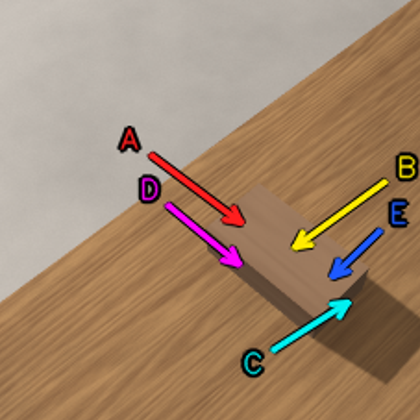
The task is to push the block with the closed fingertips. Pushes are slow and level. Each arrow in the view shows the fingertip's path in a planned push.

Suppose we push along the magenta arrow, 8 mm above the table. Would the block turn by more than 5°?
Yes.
